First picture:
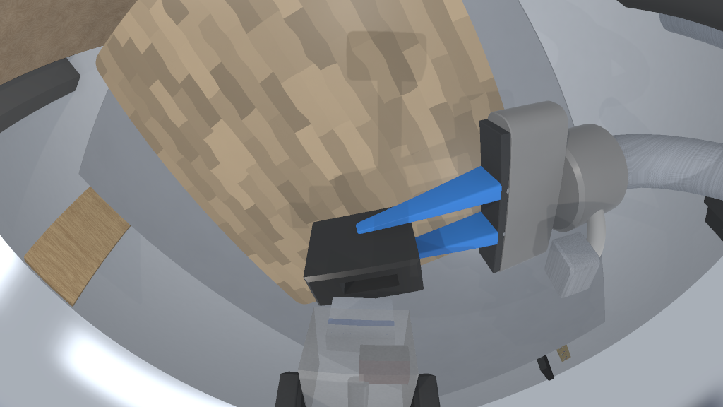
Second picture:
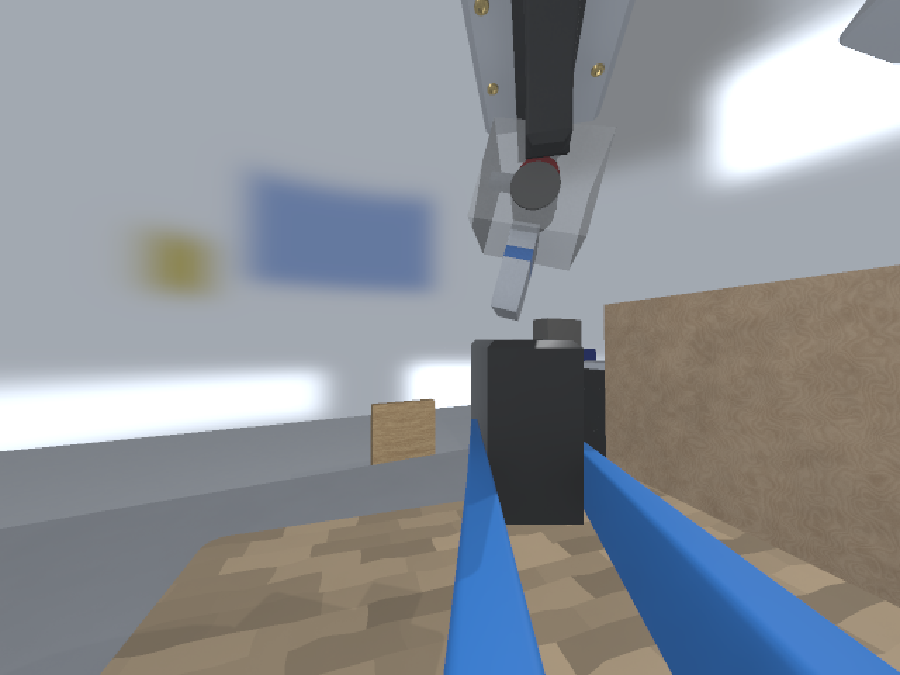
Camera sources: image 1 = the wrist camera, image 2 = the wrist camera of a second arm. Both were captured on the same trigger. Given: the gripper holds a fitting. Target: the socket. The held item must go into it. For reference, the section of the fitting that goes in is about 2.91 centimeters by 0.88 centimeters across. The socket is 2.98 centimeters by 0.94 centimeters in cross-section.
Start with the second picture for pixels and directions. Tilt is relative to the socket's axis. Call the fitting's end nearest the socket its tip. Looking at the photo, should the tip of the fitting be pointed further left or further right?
It should be pointed further right.

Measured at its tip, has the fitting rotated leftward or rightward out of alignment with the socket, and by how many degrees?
Leftward, 14.9°

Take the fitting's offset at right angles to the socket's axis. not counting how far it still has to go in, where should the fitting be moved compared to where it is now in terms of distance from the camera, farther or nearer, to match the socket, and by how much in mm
nearer, 4 mm

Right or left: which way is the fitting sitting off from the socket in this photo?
left

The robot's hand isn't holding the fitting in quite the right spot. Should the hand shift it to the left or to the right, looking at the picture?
It should shift it to the right.

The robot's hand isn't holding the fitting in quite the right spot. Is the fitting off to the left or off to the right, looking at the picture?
It's off to the left.
